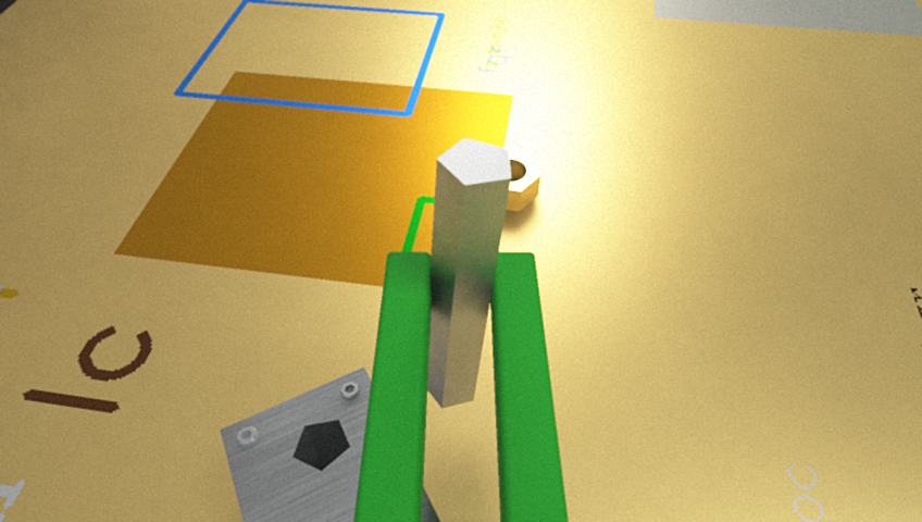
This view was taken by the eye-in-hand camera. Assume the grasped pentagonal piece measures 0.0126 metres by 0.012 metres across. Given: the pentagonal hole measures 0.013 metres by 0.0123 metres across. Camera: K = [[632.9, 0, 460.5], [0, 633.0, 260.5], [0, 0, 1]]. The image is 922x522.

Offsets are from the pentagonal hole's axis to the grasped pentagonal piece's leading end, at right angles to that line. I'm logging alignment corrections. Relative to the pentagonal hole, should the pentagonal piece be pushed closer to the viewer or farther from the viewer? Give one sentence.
It should be pushed closer to the viewer.
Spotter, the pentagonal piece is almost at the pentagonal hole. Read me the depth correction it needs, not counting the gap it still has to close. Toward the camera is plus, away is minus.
+3.8 mm
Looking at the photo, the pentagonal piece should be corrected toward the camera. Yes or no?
Yes
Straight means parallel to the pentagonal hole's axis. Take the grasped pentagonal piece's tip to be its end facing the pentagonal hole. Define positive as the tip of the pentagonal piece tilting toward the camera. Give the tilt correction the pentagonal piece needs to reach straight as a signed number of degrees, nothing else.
5
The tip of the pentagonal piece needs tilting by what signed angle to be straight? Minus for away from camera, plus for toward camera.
+5°
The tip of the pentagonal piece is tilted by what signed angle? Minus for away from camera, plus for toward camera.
-5°
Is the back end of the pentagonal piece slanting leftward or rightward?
It slants rightward.
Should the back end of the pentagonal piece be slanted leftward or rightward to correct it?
It should be slanted leftward.
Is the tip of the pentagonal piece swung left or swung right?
It's swung left.
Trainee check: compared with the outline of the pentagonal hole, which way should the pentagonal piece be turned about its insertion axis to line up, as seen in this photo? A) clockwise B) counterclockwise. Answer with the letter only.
B
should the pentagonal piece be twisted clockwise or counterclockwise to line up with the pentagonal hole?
counterclockwise
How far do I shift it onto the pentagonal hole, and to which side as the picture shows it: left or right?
32.0 mm to the left
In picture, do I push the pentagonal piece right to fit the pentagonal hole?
No
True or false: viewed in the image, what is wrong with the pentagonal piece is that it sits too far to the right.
True
